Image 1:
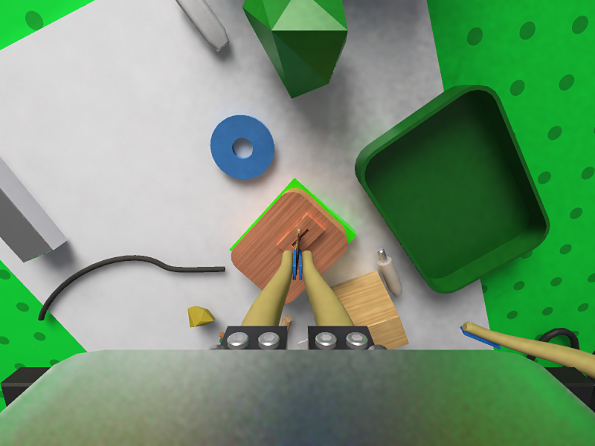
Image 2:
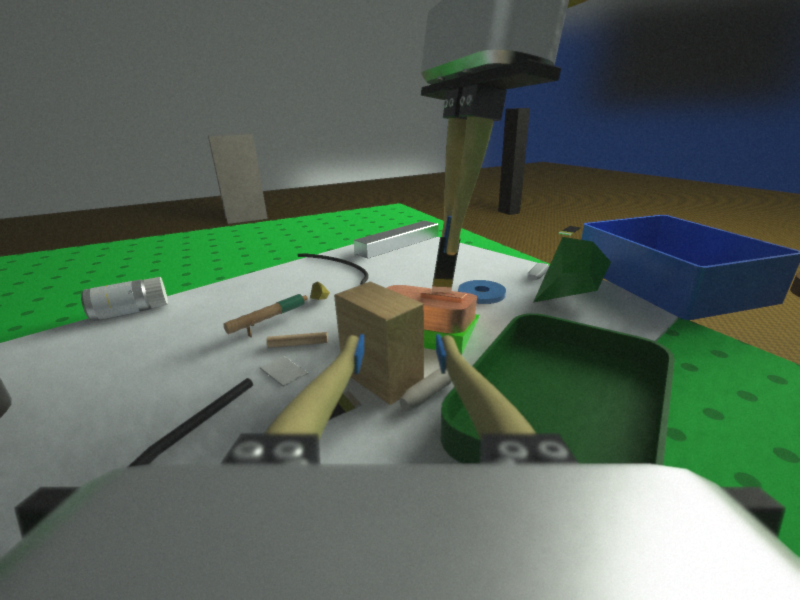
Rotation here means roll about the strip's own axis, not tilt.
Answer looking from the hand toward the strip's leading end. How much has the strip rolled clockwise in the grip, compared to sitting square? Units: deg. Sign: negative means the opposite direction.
6
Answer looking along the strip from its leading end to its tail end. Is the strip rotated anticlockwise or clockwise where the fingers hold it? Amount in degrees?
Anticlockwise, 6 deg
